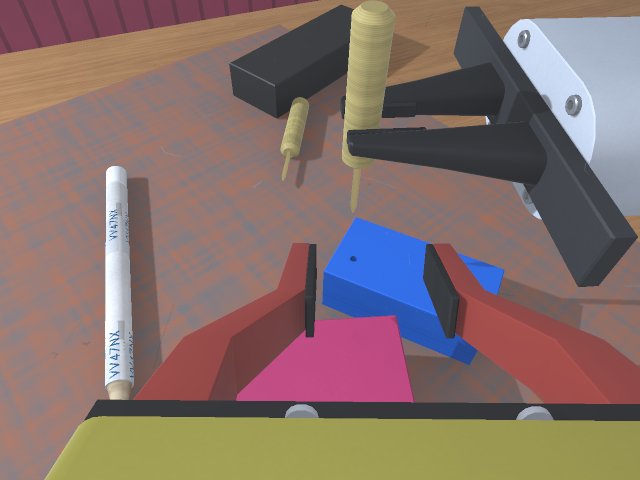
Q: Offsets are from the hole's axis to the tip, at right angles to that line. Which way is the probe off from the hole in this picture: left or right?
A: left

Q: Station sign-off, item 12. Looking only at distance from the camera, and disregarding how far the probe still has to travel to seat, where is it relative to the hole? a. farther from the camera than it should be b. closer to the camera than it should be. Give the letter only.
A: b

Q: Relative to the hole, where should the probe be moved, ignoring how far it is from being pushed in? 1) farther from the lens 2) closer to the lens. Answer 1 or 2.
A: 1

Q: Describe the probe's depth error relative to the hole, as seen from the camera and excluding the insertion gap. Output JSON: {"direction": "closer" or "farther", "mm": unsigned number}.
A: {"direction": "closer", "mm": 1.1}
